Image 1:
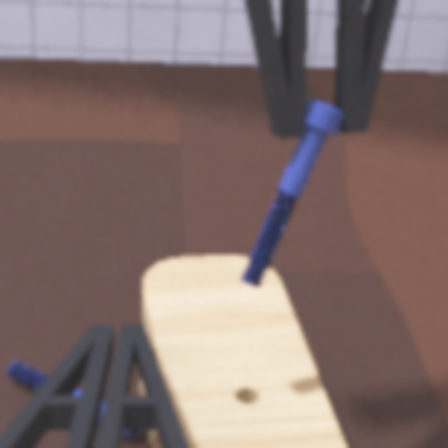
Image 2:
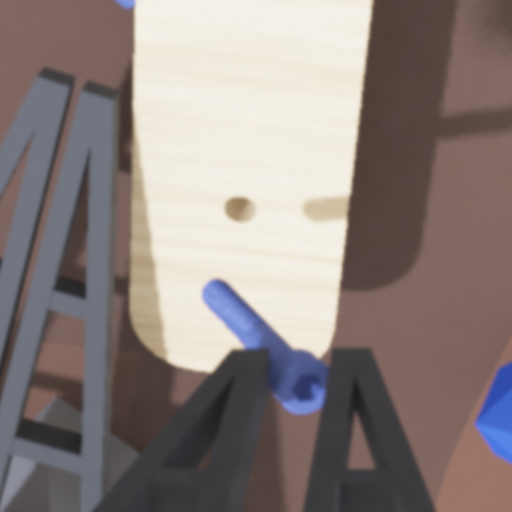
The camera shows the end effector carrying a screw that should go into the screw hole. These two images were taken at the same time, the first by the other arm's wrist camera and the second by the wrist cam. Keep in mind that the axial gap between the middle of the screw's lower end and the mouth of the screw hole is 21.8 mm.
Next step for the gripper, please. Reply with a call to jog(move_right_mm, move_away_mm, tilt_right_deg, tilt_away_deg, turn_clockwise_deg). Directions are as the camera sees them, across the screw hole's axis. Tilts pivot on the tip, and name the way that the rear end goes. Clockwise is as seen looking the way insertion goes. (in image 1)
jog(1.7, -2.8, -17, -26, 0)
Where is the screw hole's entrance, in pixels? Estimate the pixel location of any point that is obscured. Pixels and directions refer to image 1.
(247, 395)
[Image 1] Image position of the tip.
(249, 283)
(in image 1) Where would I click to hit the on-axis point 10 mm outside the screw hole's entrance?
(252, 351)
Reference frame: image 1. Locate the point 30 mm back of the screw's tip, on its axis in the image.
(324, 113)
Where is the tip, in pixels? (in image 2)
(215, 292)
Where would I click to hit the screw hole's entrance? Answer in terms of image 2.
(240, 209)
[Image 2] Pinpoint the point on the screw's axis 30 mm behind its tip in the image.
(303, 383)
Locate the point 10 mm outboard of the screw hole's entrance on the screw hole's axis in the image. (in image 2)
(231, 255)
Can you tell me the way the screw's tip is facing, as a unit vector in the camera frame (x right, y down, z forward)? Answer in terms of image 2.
[-0.43, -0.32, 0.84]
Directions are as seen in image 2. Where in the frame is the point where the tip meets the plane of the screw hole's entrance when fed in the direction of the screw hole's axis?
(235, 189)
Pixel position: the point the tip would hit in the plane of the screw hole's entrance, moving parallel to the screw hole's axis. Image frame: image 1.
(238, 384)
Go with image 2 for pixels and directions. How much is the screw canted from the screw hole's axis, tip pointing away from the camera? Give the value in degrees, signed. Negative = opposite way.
23
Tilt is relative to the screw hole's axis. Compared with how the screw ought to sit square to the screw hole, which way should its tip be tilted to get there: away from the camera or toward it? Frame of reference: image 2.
Toward it
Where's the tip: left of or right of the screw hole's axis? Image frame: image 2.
left
